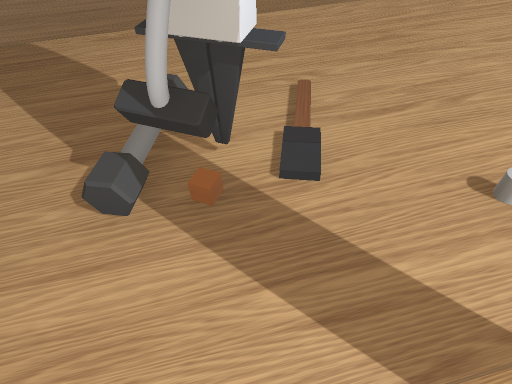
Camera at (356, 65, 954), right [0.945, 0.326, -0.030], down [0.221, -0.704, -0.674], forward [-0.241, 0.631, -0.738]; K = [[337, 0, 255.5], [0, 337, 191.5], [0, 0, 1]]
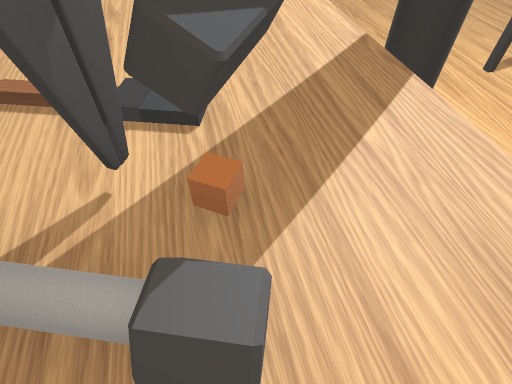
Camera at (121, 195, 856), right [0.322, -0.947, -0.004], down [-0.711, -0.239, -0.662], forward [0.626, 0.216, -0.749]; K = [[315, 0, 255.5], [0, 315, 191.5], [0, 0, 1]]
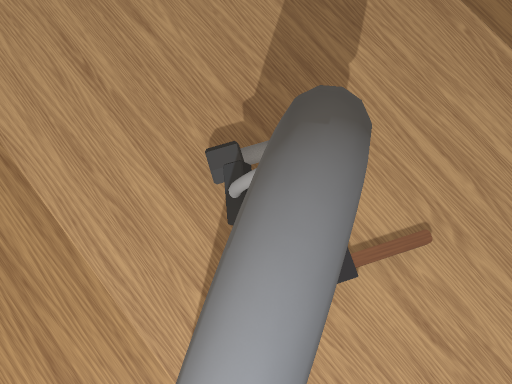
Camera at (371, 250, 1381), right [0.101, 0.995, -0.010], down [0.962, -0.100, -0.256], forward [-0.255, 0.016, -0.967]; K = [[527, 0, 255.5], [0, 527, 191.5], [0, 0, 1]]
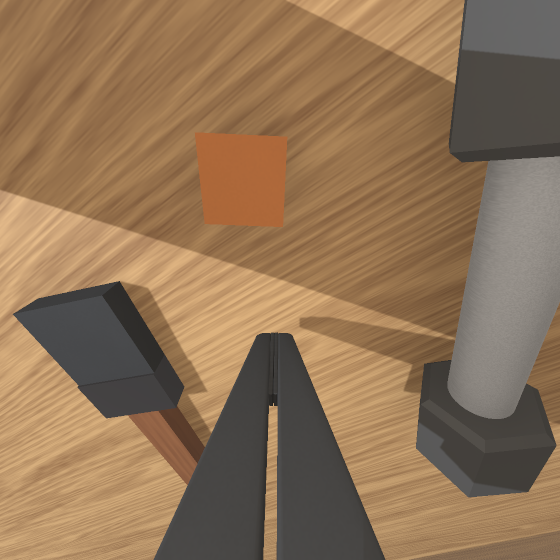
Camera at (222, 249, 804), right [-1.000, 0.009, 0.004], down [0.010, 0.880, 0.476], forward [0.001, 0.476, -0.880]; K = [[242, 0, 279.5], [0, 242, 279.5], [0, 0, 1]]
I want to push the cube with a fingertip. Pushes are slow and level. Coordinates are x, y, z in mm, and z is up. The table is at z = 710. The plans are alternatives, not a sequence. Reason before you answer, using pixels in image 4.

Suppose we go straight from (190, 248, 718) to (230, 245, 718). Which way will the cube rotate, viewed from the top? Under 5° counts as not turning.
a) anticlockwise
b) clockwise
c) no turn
Center of mass: (247, 179)
Path: (382, 144) to (252, 136)
Looking along the push, its line passes 12 mm right of the center of mass.
Pushing on the right turns it counterclockwise.
Answer: a

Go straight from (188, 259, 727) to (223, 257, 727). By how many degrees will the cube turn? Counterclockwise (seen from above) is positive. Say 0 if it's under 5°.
Center of mass: (247, 179)
Path: (392, 187) to (274, 182)
The line of the push goes through the center of mass.
That leaves almost no lever to turn it.
Answer: 0

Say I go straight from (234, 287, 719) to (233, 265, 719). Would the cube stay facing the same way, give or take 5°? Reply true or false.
Center of mass: (247, 179)
Path: (249, 262) to (247, 205)
The line of the push goes through the center of mass.
That leaves almost no lever to turn it.
Answer: true
